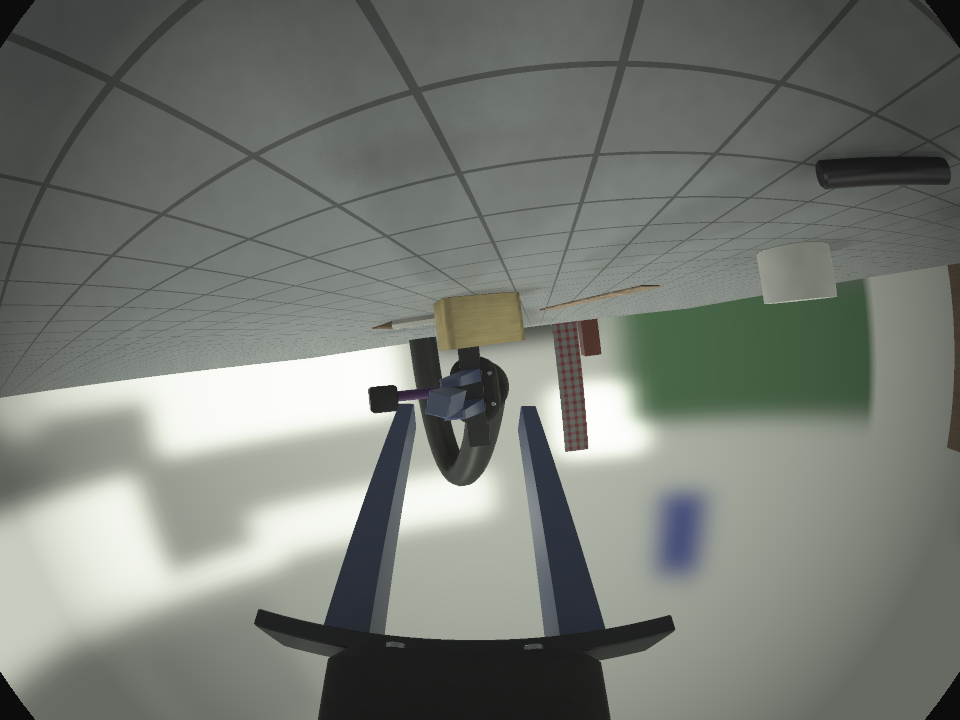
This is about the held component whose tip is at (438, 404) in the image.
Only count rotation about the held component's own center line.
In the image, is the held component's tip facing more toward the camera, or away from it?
Toward

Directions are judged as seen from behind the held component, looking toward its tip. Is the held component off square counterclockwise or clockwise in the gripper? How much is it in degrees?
Counterclockwise, 19°

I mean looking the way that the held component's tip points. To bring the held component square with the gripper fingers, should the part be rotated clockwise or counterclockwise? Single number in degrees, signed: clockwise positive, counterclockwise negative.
+19

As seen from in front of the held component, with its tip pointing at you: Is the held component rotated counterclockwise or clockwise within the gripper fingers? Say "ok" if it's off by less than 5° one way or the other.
Clockwise
